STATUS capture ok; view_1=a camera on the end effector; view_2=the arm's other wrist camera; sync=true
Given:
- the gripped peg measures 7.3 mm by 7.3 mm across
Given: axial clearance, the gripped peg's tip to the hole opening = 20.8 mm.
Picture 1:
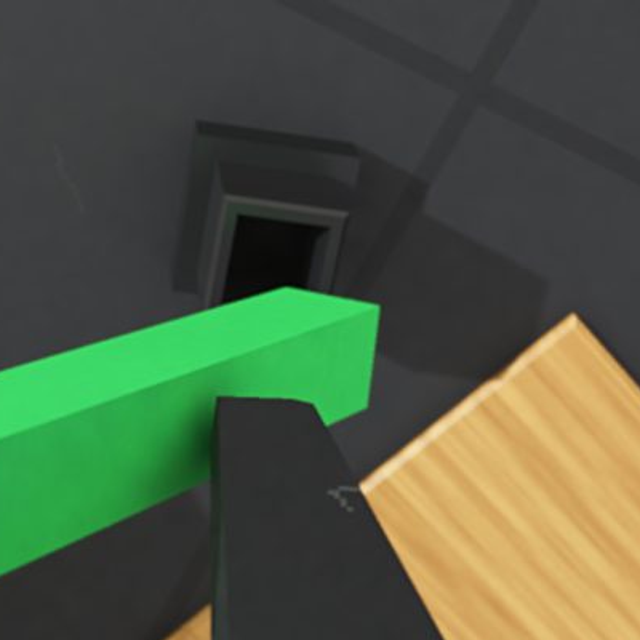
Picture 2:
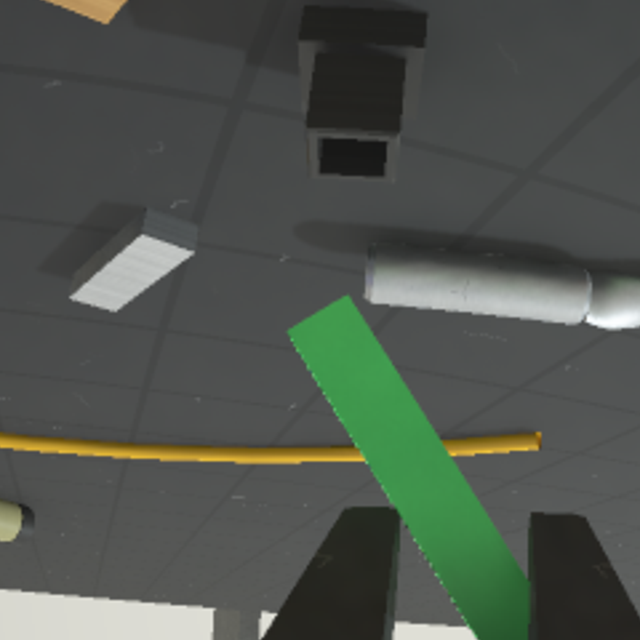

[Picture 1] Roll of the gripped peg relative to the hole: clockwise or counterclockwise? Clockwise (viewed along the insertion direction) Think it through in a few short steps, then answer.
Across its leading end, its midline runs from (320, 396) to (332, 296)
Matched to the hole, that would run from (315, 394) to (337, 298)
So it's rolled about 6° counterclockwise
Answer: counterclockwise
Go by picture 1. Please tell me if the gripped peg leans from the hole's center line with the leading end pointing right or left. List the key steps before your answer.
Leading end at (326, 347)
30 mm back along its center line: (85, 436)
If it were straight, that would be at (389, 542)
The difference has a component of 261.5 px left
At about 18.03 px/mm, that's 261.5 / 18.03 = 14.5 mm
Its tail end leans asin(14.5 / 30) = 29° that way, so its leading end points right
Answer: right
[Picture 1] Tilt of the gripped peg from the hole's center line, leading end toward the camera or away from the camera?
away
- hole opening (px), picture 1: (275, 265)
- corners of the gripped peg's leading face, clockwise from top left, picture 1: (286, 287), (379, 306), (366, 407), (275, 385)
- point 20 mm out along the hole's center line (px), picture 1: (299, 351)
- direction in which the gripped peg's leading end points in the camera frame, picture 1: [0.57, -0.23, 0.78]
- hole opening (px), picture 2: (351, 158)
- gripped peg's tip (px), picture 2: (321, 322)
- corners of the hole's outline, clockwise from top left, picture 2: (316, 137), (387, 141), (384, 177), (318, 174)
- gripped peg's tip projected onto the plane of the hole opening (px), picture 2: (337, 161)
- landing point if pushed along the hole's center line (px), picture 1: (297, 258)
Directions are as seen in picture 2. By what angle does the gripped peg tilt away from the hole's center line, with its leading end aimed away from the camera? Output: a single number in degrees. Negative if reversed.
-1
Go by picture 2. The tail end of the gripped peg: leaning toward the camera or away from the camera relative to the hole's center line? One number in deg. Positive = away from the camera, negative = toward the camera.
1
